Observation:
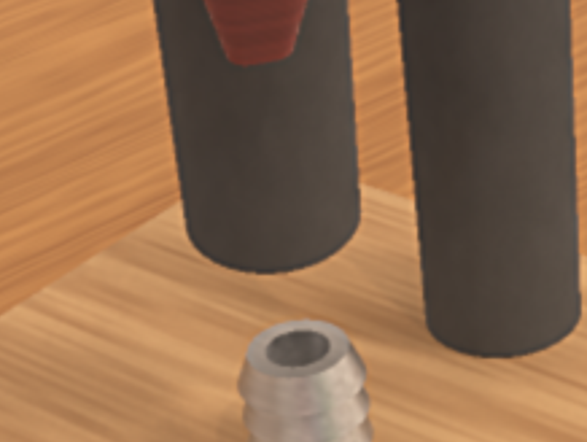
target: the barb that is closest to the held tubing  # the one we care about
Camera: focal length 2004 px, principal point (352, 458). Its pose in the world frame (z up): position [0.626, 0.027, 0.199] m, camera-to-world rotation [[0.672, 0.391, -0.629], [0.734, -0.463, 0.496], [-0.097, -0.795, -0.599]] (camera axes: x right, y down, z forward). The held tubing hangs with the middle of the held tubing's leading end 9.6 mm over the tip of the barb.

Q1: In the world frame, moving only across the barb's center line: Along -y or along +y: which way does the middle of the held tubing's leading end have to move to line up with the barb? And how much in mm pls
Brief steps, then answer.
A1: Move right ≈ 0.6 mm, along [0.60, 0.80, 0.00]
Move farther from the camera ≈ -8.7 mm, along [-0.80, 0.60, 0.00]
y: 0.6 × 0.8 + -8.7 × 0.6 = -4.7 mm
=> -y, 4.7 mm
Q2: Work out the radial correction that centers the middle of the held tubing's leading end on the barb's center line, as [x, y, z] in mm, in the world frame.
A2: [7.3, -4.7, 0.0]
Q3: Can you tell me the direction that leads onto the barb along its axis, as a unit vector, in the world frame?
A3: [0.00, 0.00, -1.00]
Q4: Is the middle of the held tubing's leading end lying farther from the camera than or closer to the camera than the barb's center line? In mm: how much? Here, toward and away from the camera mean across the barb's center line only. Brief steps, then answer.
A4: Lower end at (273, 218), barb at (297, 348)
Gap along the axis ≈ 9.6 mm
Pushed straight on, it lands at (284, 301)
Its miss has a component of 47.9 px farther from the camera
Scale that way ≈ 5.52 px/mm
Offset = 47.9 / 5.52 = 8.7 mm
=> farther, 8.7 mm
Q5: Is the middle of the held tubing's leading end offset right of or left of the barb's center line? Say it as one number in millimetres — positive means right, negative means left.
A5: -0.6
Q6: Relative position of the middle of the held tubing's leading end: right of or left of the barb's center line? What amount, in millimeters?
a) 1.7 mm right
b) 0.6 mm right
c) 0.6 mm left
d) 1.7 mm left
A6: c
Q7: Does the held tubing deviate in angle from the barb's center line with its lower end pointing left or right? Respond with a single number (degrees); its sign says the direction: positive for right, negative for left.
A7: -2
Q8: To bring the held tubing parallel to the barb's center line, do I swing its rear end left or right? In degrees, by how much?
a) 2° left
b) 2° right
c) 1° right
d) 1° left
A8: a
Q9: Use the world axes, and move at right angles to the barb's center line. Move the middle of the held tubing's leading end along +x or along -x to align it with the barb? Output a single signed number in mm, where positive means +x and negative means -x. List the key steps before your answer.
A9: Move right ≈ 0.6 mm, along [0.60, 0.80, 0.00]
Move farther from the camera ≈ -8.7 mm, along [-0.80, 0.60, 0.00]
x: 0.6 × 0.6 + -8.7 × -0.8 = 7.3 mm
=> 7.3
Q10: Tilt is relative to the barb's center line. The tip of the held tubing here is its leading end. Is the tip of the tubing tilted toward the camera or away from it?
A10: away
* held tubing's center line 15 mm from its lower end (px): (260, 91)
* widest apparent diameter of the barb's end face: 102 px
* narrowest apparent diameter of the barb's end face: 57 px
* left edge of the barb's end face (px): (246, 355)
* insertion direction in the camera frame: [0.10, 0.80, 0.60]
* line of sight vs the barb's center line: 57°
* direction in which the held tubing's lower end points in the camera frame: [0.05, 0.69, 0.72]
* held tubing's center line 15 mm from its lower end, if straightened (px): (253, 78)
